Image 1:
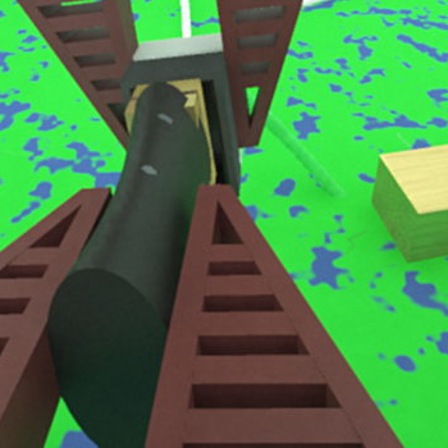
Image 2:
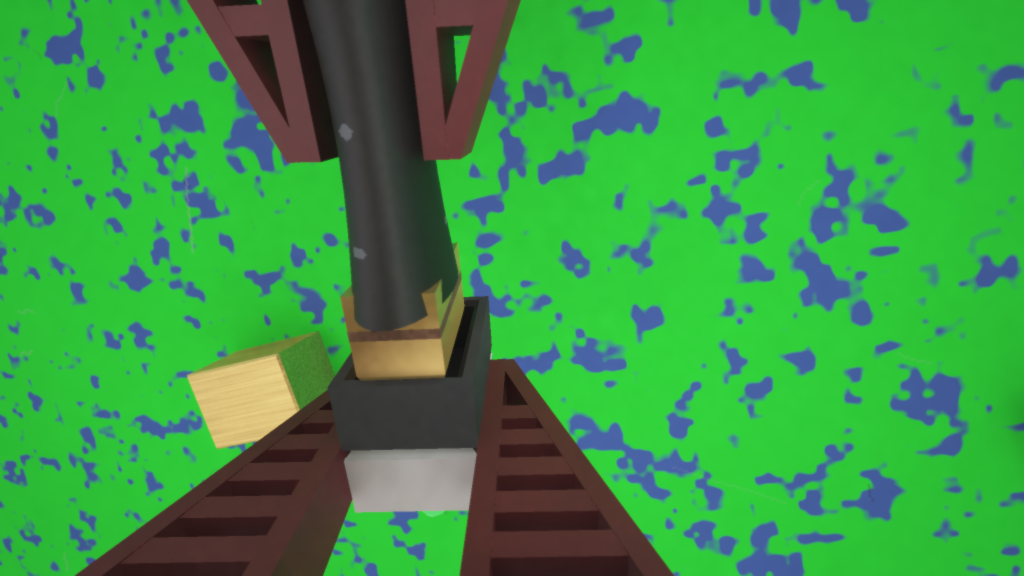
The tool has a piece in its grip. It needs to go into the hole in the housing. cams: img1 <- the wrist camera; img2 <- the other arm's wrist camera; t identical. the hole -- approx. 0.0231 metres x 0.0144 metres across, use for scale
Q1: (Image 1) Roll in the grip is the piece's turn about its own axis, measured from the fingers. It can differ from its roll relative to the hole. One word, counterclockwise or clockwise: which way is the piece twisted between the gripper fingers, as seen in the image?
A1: counterclockwise
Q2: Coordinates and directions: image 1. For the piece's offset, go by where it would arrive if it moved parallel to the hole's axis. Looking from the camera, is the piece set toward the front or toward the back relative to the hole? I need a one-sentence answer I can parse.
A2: It is set toward the front.
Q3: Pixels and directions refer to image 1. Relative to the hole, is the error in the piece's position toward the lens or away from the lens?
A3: Toward the lens
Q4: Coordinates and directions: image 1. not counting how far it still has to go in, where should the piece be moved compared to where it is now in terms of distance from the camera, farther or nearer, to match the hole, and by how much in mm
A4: farther, 2.8 mm
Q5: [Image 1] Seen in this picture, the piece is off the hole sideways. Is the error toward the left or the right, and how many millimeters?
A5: Toward the left, 1.3 mm
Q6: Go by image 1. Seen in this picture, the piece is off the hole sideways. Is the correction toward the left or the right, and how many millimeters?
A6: Toward the right, 1.3 mm
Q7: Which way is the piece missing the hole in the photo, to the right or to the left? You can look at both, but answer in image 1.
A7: It's missing it to the left.
